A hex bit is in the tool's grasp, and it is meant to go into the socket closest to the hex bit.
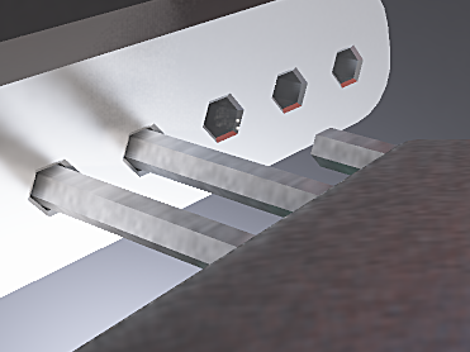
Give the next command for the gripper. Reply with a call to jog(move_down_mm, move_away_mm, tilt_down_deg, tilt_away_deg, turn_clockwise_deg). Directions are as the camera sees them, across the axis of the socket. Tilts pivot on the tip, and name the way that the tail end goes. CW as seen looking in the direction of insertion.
jog(0.0, 0.0, 0, 0, 0)
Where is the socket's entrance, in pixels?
(223, 118)
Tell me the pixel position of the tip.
(323, 146)
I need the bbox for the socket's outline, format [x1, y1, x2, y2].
[206, 98, 240, 137]
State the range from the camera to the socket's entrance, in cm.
12.5 cm
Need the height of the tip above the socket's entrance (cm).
1.7
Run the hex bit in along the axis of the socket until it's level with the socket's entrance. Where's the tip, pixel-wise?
(223, 118)
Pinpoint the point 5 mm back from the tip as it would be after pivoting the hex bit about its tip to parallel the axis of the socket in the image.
(356, 155)
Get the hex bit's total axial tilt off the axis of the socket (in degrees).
0
